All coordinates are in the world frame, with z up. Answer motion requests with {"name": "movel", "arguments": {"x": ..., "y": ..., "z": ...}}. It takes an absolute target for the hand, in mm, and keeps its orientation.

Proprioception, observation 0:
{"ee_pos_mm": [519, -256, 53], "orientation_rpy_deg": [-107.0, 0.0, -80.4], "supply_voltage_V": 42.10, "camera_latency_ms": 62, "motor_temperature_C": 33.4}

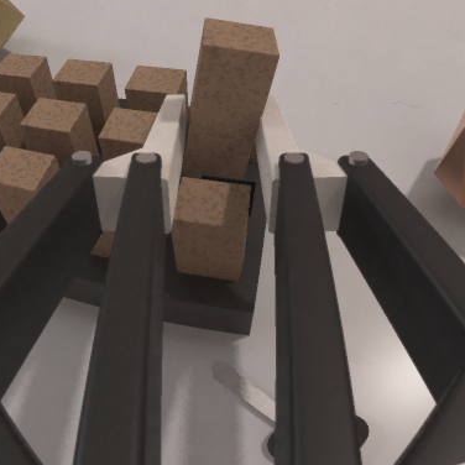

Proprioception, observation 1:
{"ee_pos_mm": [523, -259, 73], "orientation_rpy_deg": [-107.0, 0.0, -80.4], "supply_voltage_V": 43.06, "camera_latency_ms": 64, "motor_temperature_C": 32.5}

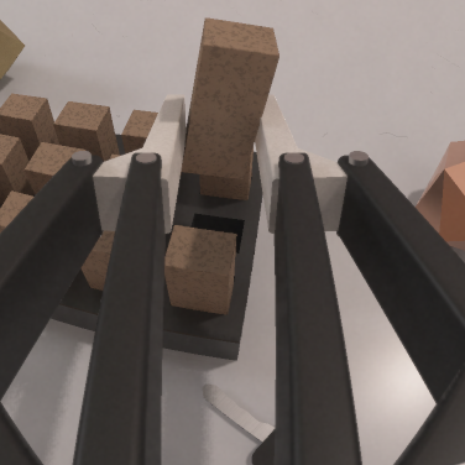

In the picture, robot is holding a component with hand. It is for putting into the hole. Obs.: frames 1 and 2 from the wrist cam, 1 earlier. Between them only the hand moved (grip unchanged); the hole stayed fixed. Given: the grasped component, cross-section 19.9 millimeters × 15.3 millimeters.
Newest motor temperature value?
32.5 C
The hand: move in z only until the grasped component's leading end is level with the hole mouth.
{"name": "movel", "arguments": {"x": 523, "y": -259, "z": 34}}
